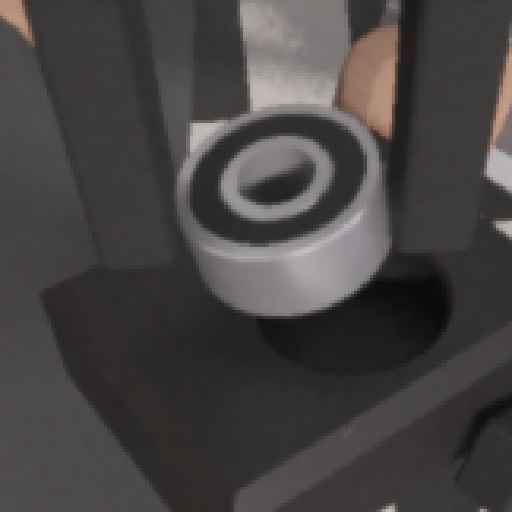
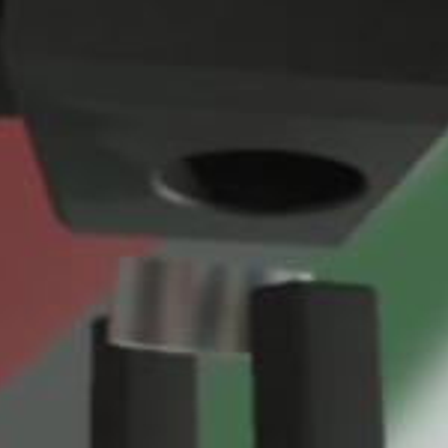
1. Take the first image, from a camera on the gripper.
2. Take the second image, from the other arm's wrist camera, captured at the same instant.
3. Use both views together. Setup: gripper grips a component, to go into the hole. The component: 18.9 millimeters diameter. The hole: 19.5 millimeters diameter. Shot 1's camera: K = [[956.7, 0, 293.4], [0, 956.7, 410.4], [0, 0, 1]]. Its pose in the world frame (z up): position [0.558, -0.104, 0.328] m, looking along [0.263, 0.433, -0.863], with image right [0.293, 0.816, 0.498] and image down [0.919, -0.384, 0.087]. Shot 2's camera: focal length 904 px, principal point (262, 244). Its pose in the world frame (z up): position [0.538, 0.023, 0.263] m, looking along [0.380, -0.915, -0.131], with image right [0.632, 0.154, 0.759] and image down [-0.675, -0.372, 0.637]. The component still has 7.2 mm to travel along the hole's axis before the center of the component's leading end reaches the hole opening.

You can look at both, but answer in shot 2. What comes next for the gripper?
Swing the component's back end 4 degrees to the right and 10 degrees nearer to the camera, pivoting on its leading end. Move the component 4.2 mm to the right and 3.6 mm nearer to the camera. Then slide it straight in.
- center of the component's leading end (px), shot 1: (293, 235)
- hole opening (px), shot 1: (349, 293)
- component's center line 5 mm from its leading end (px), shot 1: (282, 198)
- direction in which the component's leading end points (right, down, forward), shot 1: [0.20, 0.52, 0.83]
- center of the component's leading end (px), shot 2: (213, 267)
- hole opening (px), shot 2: (261, 186)
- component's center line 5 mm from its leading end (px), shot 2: (209, 319)
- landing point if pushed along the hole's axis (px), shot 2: (216, 196)
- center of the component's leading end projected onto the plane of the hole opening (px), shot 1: (294, 288)
